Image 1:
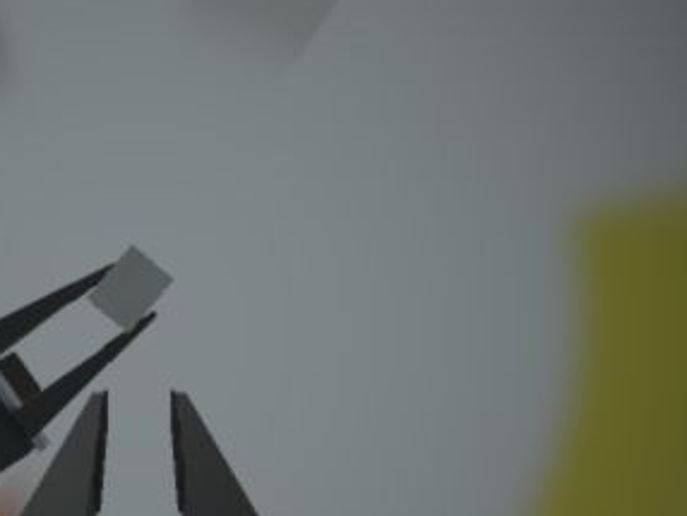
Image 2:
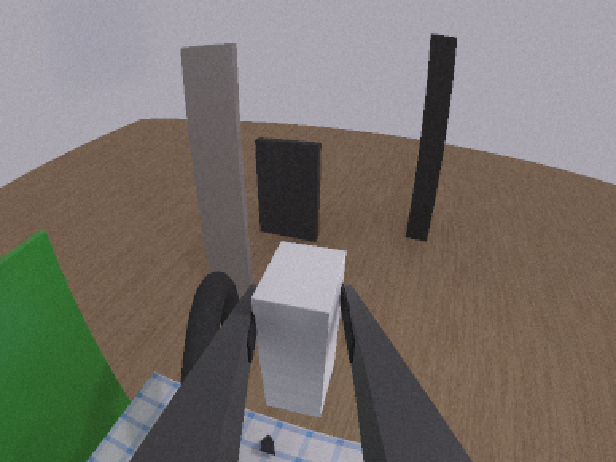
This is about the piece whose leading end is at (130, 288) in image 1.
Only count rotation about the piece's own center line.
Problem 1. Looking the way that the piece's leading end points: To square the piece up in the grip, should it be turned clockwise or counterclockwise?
counterclockwise
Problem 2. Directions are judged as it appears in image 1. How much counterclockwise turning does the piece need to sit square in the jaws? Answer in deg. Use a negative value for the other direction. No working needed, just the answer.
-15
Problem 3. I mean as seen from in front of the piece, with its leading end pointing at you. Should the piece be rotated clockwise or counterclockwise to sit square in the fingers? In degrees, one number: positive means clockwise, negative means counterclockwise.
15
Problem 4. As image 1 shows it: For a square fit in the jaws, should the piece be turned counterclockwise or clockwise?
clockwise
